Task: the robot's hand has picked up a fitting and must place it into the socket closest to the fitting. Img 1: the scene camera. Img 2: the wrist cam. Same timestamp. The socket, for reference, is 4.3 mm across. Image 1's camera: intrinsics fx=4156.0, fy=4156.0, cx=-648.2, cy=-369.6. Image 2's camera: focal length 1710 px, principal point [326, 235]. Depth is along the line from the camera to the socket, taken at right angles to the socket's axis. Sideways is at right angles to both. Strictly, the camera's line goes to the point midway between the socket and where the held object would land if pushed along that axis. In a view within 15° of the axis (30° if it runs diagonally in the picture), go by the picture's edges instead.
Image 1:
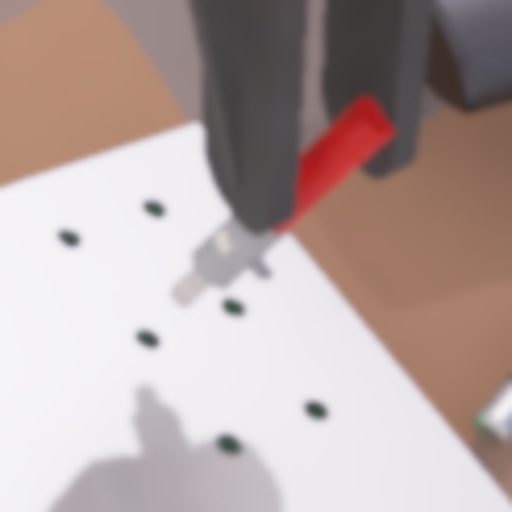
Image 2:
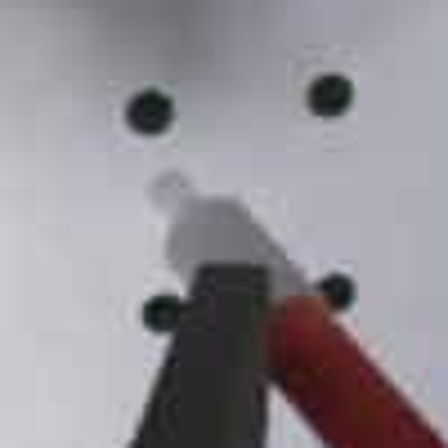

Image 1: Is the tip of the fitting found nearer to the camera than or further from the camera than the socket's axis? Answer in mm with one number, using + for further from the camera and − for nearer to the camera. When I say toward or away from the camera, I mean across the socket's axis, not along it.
-1.2

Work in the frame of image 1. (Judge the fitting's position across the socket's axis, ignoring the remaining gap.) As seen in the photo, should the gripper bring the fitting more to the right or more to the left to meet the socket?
It should bring it more to the left.

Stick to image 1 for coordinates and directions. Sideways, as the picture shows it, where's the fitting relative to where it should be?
Too far right

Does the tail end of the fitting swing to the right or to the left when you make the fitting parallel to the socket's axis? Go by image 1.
left

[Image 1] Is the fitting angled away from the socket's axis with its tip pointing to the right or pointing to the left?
left
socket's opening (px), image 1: [147, 338]
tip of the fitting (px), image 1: [178, 298]
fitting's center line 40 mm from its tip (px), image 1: [356, 134]
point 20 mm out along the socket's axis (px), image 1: [188, 249]
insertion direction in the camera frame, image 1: [-0.16, 0.74, 0.66]
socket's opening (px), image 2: [150, 113]
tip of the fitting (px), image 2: [167, 189]
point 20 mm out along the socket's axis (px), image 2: [180, 211]
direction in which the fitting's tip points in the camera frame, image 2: [-0.49, -0.52, 0.70]
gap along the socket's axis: 11.6 mm
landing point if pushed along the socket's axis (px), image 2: [150, 135]
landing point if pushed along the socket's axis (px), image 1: [155, 349]
